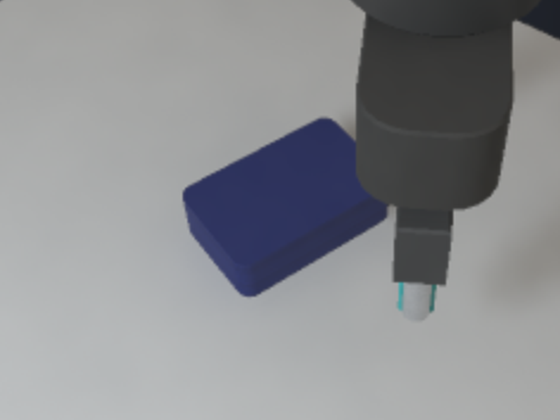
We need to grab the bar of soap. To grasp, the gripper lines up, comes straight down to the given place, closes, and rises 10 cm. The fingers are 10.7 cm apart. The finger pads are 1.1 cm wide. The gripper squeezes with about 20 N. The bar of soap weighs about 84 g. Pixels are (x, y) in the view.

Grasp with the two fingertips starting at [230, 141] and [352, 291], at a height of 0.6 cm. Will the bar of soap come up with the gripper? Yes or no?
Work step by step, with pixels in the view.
Way in: clear.
The fingers overlap it by 1.9 cm from their tips.
Width at the pads: 5.3 cm
Once gripped, the pads press on it head-on.
Weight: about 84 g
Center of mass: [288, 203], 0.1 cm horizontally from the middle of where it's gripped
The pads can hold that.
Answer: Yes
